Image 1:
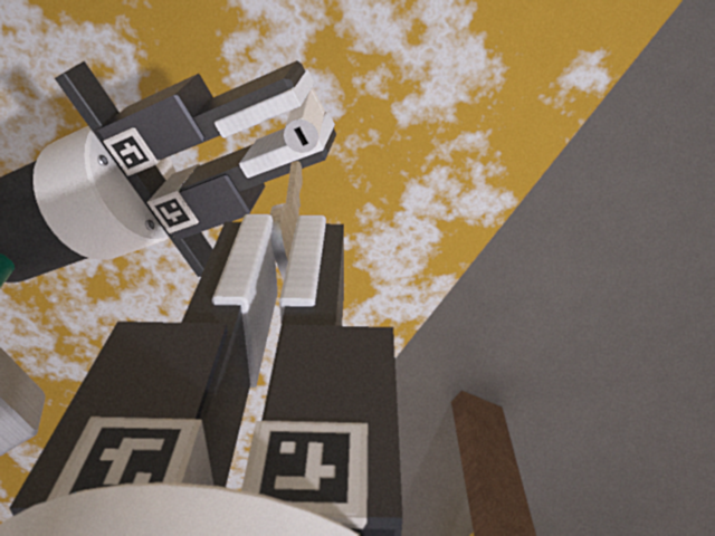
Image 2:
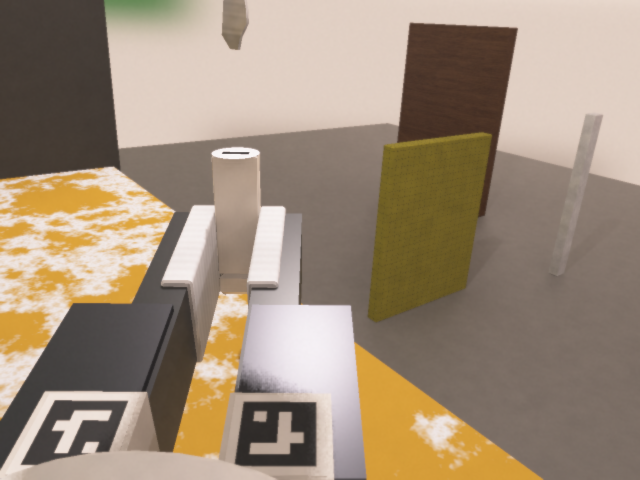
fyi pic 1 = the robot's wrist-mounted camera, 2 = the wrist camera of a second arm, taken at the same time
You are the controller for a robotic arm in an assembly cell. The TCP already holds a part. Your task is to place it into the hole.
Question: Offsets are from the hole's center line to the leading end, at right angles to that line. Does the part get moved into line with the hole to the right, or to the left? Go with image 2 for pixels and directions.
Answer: left
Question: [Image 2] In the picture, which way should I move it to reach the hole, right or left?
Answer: left
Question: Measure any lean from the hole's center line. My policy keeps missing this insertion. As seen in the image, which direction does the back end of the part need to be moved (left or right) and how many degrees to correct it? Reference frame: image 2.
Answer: Left, 6 degrees
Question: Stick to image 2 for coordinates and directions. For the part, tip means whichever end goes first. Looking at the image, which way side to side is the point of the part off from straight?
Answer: Left
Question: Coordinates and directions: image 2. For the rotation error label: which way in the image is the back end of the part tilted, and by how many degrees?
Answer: Right, 6°
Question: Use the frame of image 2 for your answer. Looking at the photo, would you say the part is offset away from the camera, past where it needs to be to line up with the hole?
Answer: Yes
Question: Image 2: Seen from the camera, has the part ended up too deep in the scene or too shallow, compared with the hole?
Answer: Too deep
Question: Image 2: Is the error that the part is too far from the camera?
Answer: Yes
